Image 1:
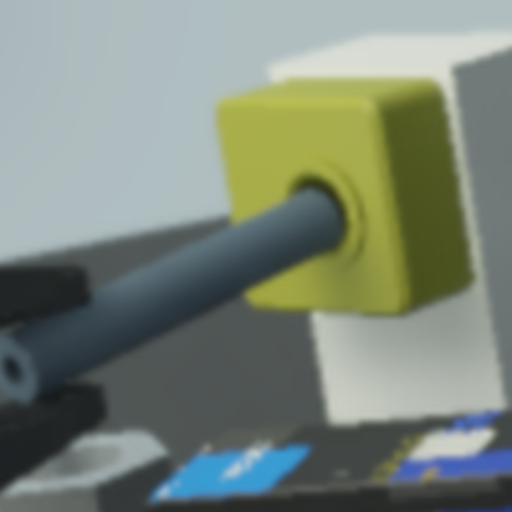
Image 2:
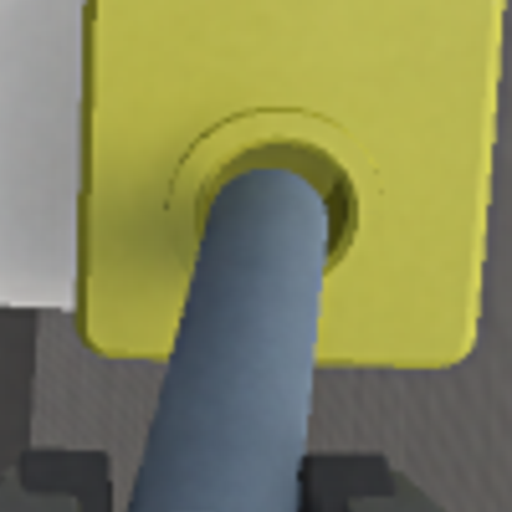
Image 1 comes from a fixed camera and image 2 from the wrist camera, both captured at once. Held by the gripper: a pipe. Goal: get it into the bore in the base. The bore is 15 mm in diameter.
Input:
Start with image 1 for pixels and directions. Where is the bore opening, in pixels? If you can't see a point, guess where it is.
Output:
(317, 215)
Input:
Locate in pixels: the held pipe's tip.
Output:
(318, 220)
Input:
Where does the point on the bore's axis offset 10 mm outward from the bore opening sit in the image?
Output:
(279, 228)
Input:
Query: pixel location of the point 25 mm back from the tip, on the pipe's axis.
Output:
(224, 266)
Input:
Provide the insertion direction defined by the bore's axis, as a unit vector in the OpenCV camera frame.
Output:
[0.59, -0.26, 0.77]
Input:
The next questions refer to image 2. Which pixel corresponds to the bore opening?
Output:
(276, 215)
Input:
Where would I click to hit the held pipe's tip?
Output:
(267, 224)
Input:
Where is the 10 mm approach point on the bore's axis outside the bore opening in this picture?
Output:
(279, 249)
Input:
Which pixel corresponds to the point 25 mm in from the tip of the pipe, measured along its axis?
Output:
(250, 316)
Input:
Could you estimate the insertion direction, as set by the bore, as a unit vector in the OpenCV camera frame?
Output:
[0.09, -0.16, 0.98]
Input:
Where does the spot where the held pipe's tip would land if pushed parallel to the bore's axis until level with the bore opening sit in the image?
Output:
(267, 222)
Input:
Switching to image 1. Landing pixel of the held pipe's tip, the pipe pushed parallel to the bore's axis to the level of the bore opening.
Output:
(320, 220)
